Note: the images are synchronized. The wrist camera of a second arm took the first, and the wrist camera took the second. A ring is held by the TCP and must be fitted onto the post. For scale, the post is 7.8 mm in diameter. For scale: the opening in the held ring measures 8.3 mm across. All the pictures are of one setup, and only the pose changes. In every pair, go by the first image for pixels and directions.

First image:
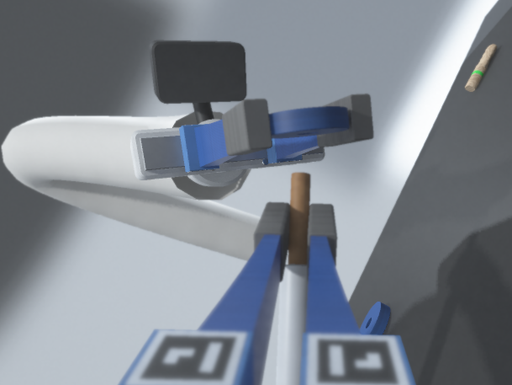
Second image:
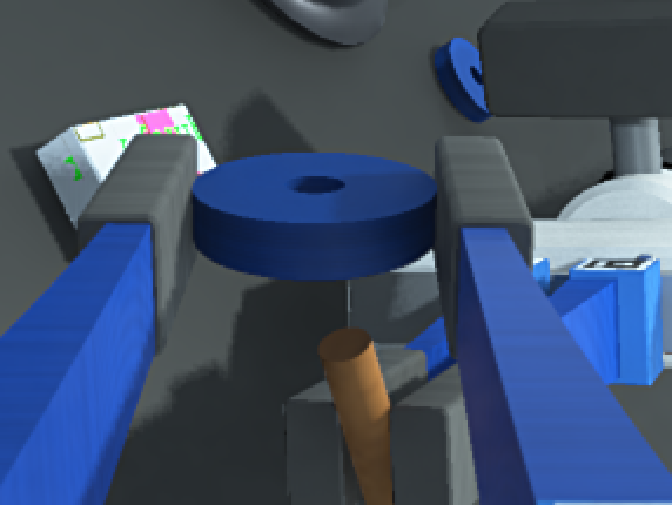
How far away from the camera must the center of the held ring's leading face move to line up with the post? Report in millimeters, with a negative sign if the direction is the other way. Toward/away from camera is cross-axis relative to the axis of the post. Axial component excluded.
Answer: 4.1
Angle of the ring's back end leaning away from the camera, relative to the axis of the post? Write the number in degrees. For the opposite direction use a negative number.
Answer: -17
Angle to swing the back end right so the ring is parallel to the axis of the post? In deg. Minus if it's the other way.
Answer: 9
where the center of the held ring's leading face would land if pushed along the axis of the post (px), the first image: [305, 172]

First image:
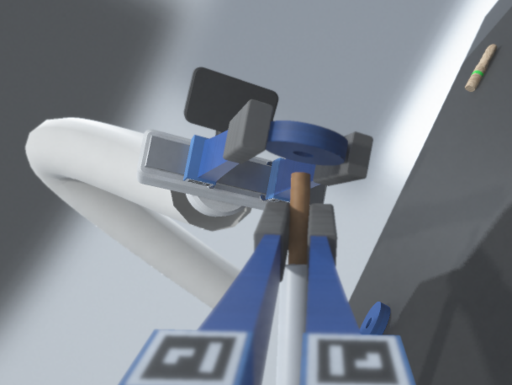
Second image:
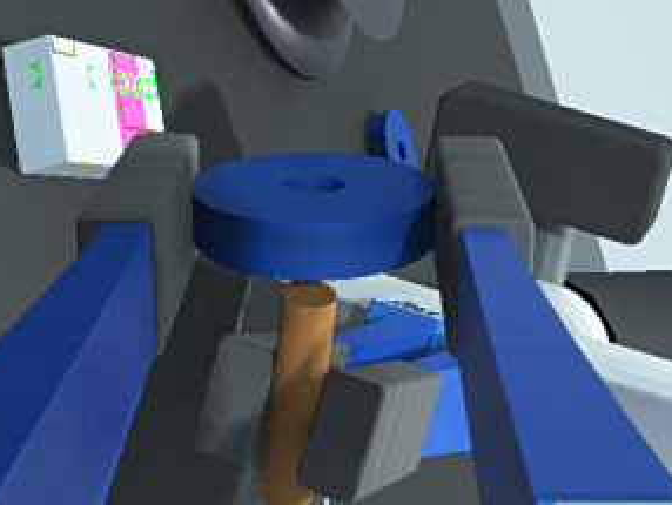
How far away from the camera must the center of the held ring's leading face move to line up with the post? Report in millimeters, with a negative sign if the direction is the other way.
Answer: 1.3
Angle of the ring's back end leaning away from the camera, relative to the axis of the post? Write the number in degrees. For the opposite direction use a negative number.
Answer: -6
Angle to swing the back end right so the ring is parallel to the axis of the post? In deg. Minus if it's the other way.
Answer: -9
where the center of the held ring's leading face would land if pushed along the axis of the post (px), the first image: [302, 174]

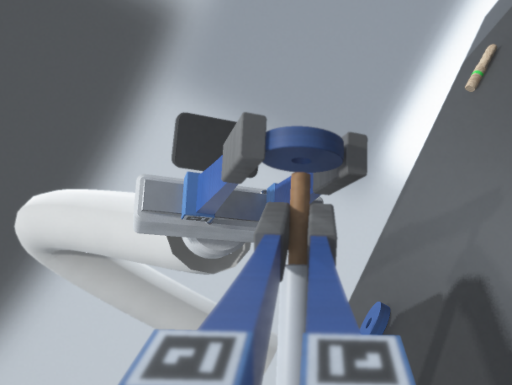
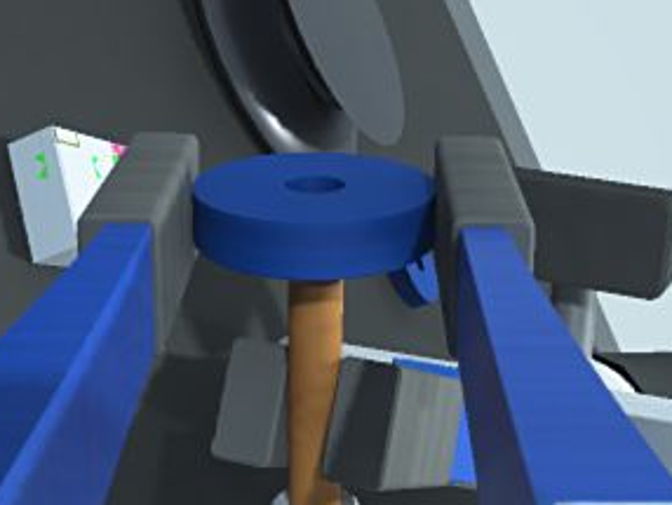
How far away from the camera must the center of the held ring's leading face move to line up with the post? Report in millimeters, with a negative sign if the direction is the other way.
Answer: 0.0
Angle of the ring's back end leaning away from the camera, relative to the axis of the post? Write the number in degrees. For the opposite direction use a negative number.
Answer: 0
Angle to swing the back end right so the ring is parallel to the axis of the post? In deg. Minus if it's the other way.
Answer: 0
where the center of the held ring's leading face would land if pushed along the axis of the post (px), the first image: [301, 174]

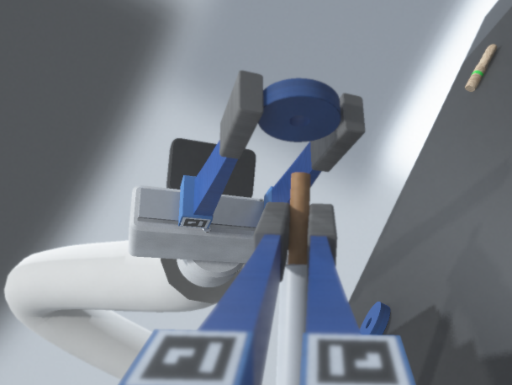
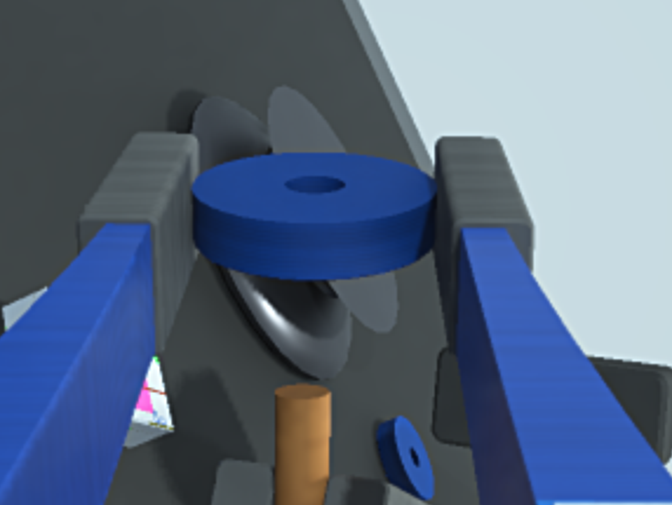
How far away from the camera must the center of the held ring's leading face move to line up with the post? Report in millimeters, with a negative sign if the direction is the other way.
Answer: 1.2
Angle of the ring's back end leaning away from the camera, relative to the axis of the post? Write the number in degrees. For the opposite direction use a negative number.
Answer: 10
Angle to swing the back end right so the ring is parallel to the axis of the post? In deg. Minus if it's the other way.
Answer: 4
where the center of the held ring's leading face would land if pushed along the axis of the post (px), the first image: [297, 173]
